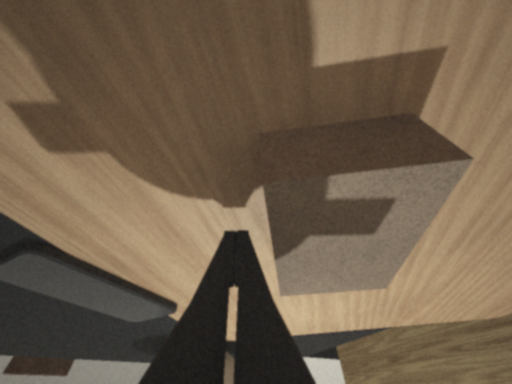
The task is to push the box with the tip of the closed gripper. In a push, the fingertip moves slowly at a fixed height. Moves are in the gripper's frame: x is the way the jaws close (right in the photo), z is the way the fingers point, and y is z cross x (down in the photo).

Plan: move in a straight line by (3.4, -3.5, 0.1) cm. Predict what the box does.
It slides, and turns clockwise by about 30° (seen from above).
